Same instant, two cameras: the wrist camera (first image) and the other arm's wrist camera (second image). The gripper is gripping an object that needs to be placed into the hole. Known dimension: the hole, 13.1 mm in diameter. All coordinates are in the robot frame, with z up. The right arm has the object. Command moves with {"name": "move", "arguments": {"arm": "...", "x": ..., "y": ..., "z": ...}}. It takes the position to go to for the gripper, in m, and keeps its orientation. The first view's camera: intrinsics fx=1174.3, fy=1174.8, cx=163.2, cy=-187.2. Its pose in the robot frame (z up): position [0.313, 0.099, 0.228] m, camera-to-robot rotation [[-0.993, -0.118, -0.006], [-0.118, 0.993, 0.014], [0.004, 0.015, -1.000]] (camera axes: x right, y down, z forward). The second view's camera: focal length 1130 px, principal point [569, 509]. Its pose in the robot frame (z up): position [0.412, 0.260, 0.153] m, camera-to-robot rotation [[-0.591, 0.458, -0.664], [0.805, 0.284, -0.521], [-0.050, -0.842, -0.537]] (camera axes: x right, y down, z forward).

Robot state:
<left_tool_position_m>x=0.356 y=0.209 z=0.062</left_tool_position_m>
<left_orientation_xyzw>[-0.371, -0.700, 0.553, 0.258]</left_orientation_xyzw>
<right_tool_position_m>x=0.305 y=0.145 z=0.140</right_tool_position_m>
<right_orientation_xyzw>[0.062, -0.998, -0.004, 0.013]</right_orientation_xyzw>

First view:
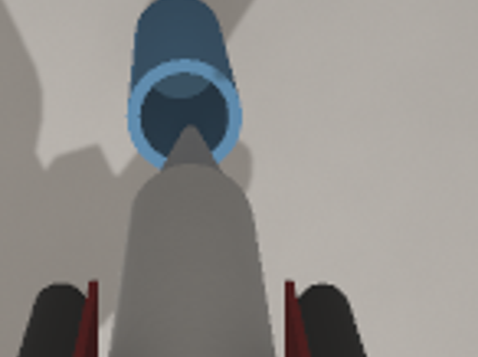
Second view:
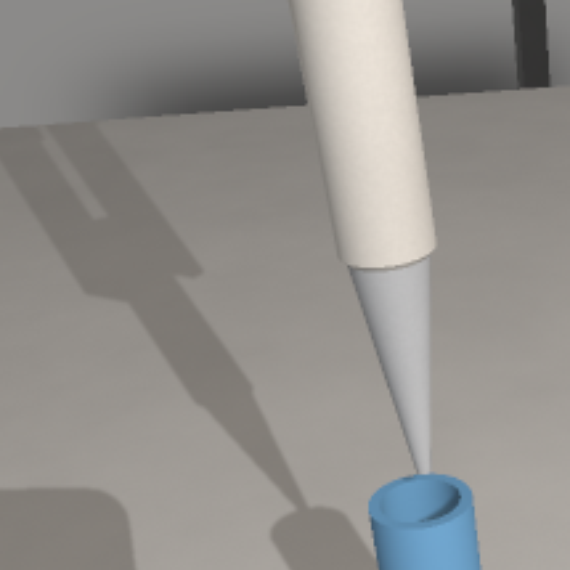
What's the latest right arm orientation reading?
[0.062, -0.998, -0.004, 0.013]

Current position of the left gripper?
x=0.356 y=0.209 z=0.062

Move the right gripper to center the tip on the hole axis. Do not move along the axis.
{"name": "move", "arguments": {"arm": "right", "x": 0.306, "y": 0.144, "z": 0.140}}

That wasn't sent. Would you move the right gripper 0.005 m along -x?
{"name": "move", "arguments": {"arm": "right", "x": 0.300, "y": 0.145, "z": 0.140}}
